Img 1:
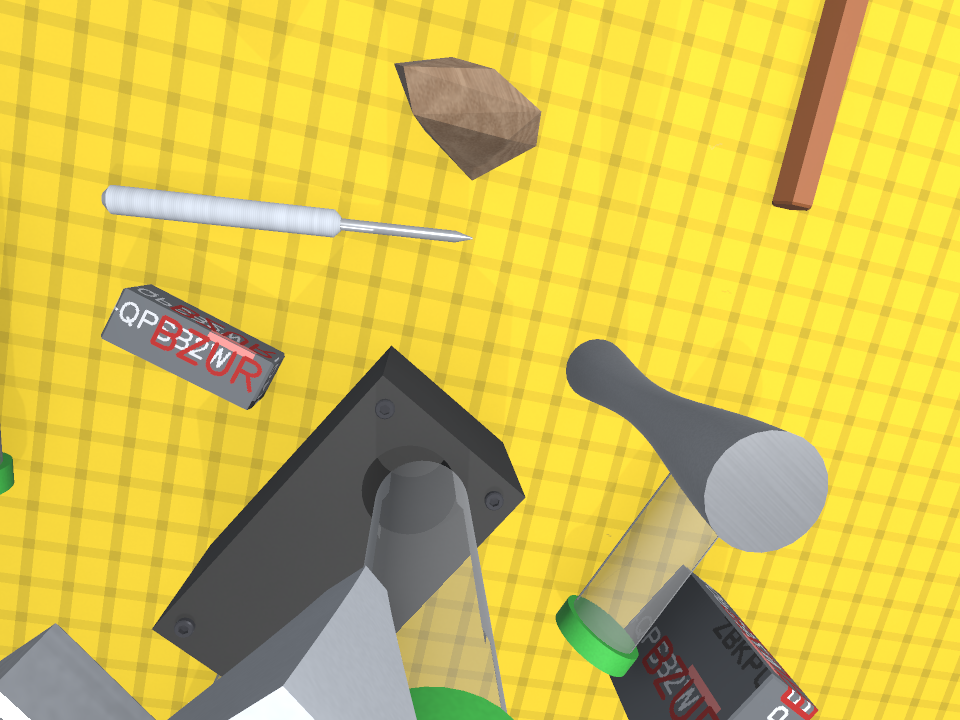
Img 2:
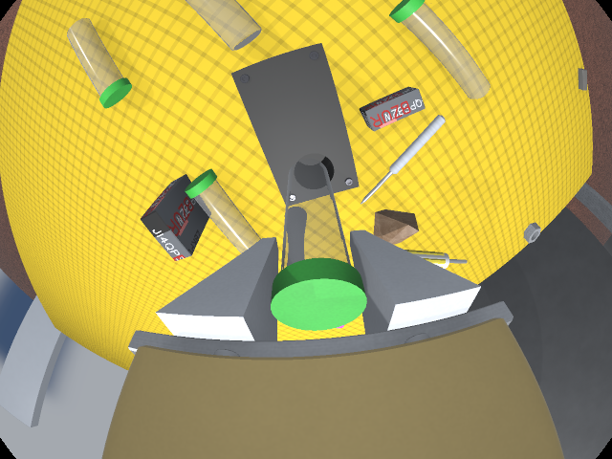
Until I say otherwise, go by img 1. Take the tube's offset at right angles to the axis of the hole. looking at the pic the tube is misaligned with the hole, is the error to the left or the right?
to the right
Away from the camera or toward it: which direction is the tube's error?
Away from the camera.
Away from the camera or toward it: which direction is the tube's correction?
Toward the camera.
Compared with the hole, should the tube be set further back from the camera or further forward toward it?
Further forward
